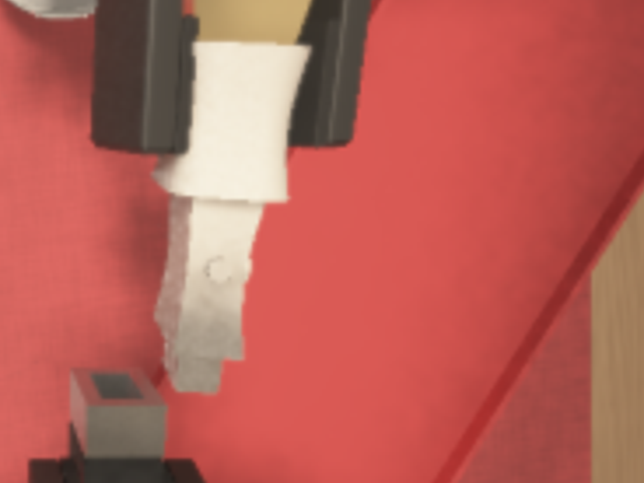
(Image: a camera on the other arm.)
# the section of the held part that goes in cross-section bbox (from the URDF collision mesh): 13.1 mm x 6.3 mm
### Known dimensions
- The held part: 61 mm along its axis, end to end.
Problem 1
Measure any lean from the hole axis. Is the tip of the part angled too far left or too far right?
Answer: Too far left

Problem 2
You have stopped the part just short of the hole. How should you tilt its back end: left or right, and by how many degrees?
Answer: Left, 3.3°

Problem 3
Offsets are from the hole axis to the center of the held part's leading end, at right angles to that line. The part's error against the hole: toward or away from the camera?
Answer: Away

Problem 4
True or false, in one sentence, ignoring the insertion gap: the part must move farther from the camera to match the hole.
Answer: False, it must not move farther from the camera.

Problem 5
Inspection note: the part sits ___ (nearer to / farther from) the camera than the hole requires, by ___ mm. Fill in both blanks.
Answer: Farther from, 3 mm

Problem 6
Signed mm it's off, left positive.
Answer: -11 mm

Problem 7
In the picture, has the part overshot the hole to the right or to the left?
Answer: It has overshot to the right.

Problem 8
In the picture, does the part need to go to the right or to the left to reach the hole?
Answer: It needs to go to the left.

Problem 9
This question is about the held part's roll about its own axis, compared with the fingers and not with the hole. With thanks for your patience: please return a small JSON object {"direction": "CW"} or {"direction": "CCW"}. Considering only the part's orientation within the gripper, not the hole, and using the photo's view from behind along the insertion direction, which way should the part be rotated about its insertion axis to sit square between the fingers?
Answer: {"direction": "CCW"}
